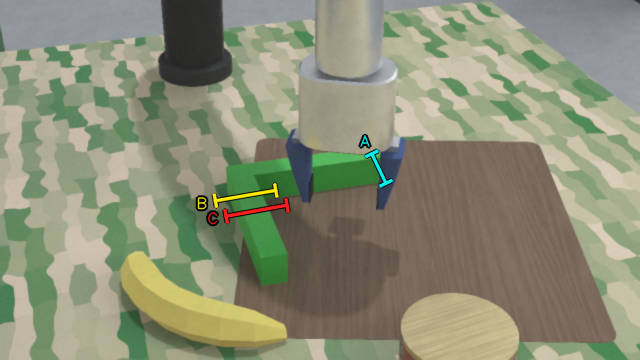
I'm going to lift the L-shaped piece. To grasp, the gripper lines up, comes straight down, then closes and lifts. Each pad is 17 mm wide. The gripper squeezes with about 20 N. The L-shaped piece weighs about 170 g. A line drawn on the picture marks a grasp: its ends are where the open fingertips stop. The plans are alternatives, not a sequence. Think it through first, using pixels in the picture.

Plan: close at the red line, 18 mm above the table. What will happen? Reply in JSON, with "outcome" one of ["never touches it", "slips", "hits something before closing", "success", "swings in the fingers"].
Open fingertips: [226, 216] and [286, 205]
Way in: clear.
The fingers overlap it by 11 mm from their tips.
Width at the pads: 22 mm
Once gripped, the pads press on it head-on.
Weight: about 170 g
Center of mass: [286, 196], 42 mm horizontally from the middle of where it's gripped
The pads can hold that.
Answer: {"outcome": "success"}

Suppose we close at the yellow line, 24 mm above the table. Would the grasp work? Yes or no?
Open fingertips: [215, 200] and [275, 190]
Way in: clear.
The fingers overlap it by 5 mm from their tips.
Width at the pads: 22 mm
Once gripped, the pads press on it head-on.
Weight: about 170 g
Center of mass: [286, 196], 36 mm horizontally from the middle of where it's gripped
The pads can hold that.
Answer: Yes
